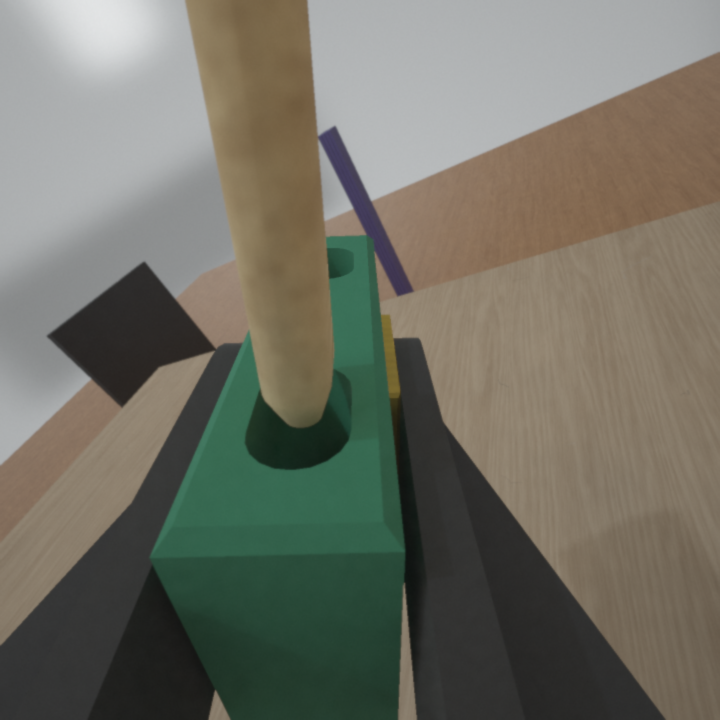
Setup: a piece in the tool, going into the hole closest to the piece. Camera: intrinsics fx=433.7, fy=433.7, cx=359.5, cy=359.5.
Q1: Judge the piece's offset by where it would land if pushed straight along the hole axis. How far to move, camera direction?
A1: 0.7 mm toward the camera.

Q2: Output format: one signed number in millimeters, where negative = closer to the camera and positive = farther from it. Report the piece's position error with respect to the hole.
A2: 0.7
